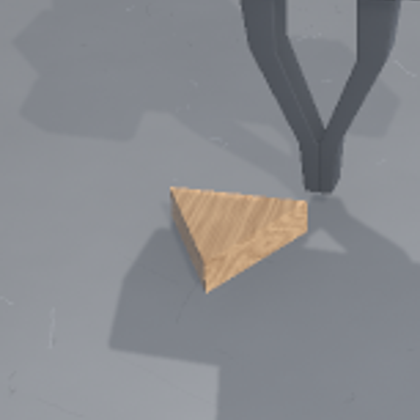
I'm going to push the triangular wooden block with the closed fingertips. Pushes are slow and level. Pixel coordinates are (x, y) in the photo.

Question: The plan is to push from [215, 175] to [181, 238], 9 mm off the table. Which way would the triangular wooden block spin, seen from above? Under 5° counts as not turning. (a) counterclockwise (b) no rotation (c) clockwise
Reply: a
